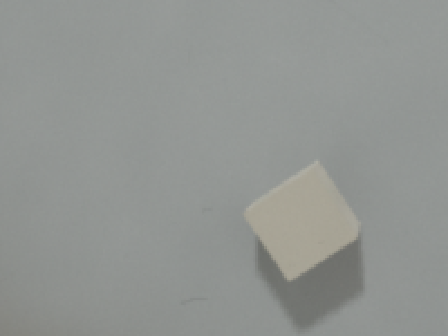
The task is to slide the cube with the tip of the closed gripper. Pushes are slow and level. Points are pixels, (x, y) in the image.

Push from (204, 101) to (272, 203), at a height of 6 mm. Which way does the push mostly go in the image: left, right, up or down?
down

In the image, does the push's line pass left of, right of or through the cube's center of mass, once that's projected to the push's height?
Left of it

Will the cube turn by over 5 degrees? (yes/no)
yes
